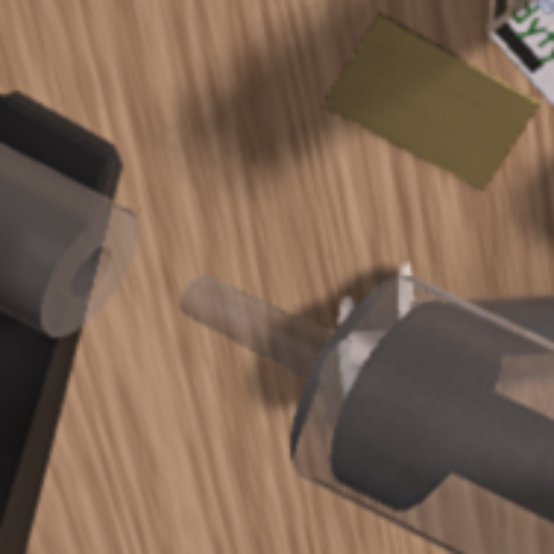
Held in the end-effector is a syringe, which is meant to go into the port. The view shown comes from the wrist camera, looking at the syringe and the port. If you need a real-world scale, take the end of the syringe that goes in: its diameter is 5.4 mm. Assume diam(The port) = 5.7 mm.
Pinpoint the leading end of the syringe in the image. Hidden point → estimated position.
(195, 294)

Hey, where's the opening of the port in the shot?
(91, 272)

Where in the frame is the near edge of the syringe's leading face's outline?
(185, 289)

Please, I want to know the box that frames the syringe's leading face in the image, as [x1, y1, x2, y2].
[180, 275, 209, 314]

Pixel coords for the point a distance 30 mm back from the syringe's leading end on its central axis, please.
(452, 421)

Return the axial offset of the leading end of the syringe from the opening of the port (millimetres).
9.9 mm

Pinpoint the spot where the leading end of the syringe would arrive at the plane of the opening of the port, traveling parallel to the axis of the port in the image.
(108, 249)

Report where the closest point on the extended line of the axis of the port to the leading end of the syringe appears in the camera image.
(178, 317)

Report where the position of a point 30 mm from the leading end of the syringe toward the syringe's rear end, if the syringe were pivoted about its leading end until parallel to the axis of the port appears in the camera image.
(460, 431)

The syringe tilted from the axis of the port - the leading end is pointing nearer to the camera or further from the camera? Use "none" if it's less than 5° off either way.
Further

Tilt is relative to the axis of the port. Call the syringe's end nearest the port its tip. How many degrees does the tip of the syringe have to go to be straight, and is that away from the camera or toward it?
8°, toward the camera

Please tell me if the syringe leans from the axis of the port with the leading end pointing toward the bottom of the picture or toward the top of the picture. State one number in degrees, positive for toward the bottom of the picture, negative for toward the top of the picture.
1

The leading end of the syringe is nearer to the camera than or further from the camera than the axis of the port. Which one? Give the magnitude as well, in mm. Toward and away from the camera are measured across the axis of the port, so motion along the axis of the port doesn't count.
Further, 0.5 mm
